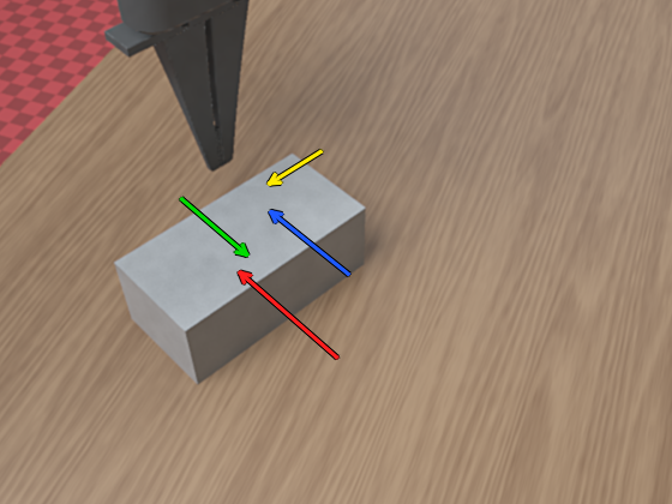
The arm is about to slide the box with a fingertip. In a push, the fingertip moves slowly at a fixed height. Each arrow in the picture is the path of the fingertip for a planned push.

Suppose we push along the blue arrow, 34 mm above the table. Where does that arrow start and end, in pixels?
From (348, 274) to (271, 212)

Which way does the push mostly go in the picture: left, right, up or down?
left

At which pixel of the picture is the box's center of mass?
(247, 263)

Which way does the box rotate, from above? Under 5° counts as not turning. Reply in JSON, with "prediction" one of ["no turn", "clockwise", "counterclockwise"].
{"prediction": "counterclockwise"}
